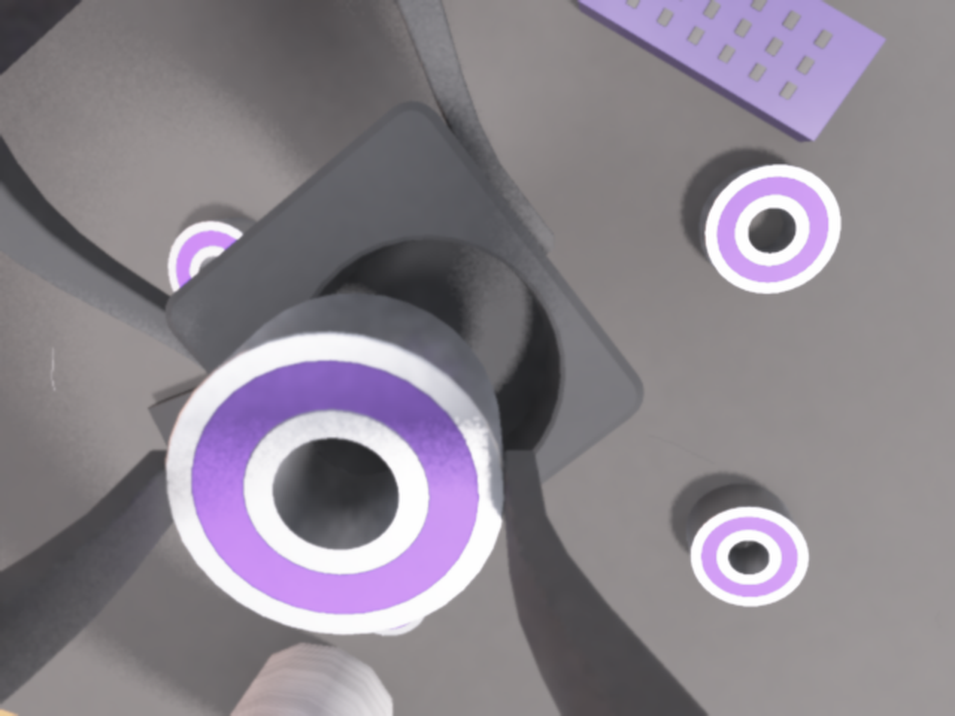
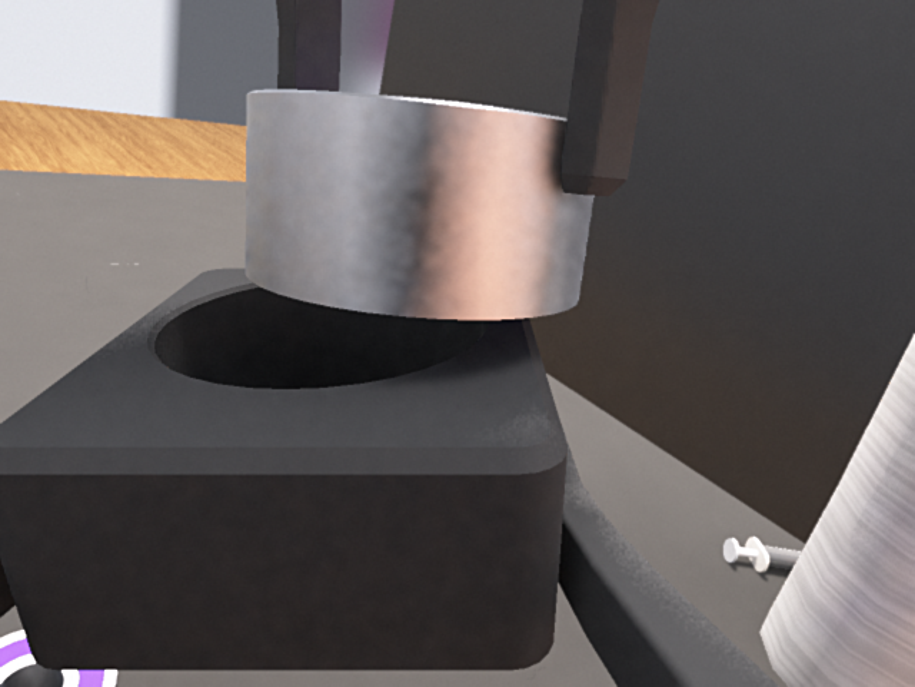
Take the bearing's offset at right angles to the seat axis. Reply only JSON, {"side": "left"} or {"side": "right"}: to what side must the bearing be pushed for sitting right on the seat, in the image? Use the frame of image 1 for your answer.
{"side": "right"}
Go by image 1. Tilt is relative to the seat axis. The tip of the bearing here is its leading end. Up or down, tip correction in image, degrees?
Down 8°
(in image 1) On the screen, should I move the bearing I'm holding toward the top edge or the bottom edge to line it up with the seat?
top
